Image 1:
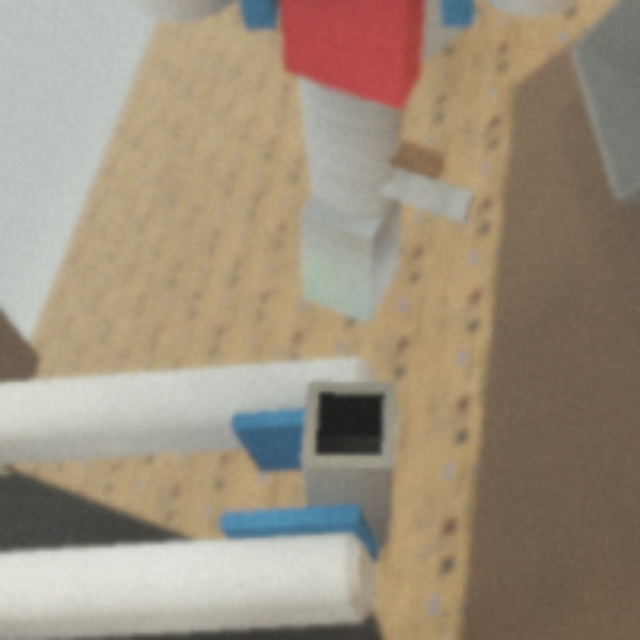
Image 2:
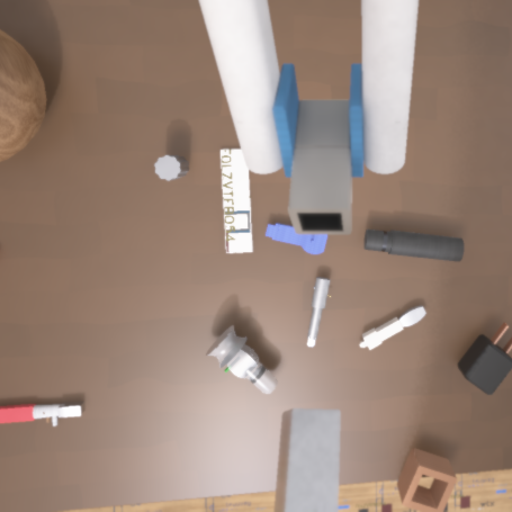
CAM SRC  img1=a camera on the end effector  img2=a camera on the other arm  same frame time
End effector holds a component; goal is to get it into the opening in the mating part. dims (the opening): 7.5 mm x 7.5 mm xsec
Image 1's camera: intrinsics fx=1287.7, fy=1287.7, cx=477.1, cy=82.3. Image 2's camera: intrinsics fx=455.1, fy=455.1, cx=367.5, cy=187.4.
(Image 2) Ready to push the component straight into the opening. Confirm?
No. Roll the component 21° counterclockwise, as seen from its tail end. Then slide it straight in.
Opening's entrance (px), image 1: (350, 423)
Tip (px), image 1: (350, 283)
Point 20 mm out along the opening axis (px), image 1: (350, 335)
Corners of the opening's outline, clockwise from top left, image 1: (318, 392), (384, 393), (382, 455), (314, 454)
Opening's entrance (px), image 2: (321, 222)
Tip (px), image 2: (310, 410)
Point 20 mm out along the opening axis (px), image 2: (314, 340)
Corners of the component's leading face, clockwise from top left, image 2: (282, 411), (292, 408), (340, 409), (327, 413)
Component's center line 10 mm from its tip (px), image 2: (306, 495)
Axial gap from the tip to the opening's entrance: 29.8 mm
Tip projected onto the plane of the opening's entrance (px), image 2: (321, 222)
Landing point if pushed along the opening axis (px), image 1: (350, 423)

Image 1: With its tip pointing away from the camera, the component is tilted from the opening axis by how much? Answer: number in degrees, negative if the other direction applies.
0
